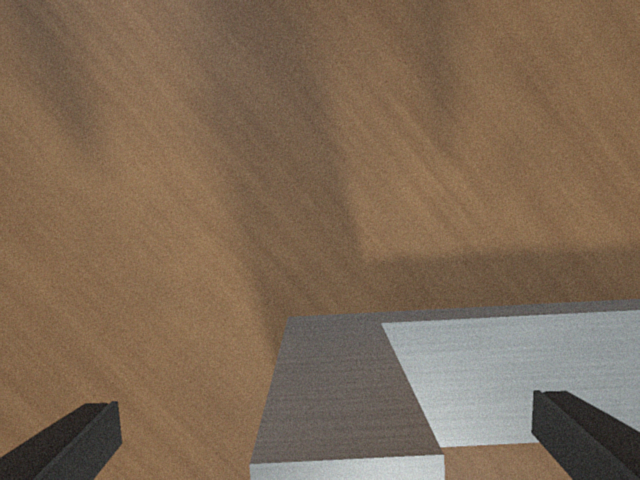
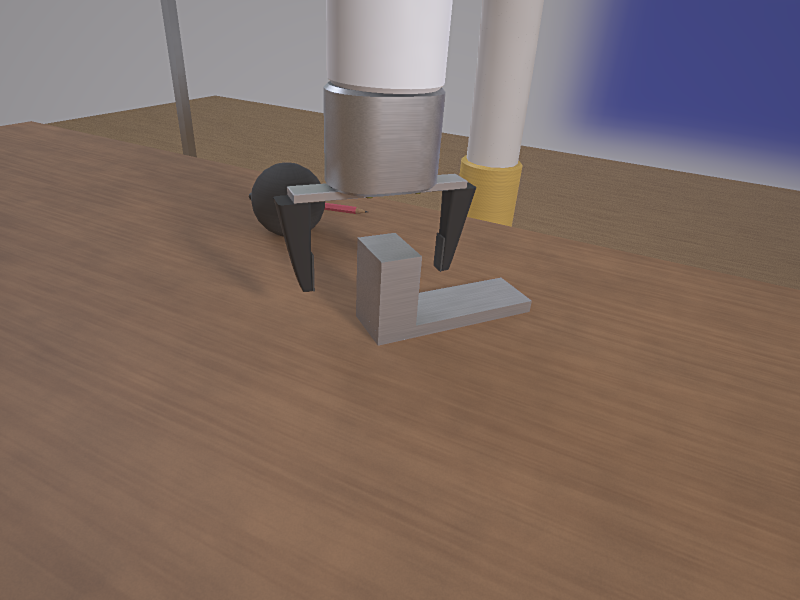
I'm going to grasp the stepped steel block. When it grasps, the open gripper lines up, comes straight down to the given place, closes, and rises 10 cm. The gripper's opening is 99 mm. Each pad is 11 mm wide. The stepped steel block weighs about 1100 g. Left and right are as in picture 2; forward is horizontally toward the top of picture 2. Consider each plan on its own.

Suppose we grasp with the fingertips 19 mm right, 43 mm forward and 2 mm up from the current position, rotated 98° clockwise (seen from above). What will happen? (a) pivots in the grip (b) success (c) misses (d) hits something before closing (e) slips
c

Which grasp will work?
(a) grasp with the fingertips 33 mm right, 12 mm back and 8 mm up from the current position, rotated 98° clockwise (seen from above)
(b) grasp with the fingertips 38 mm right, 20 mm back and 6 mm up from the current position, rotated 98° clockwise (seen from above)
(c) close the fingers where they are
(c)

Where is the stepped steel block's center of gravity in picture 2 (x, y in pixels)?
(415, 294)
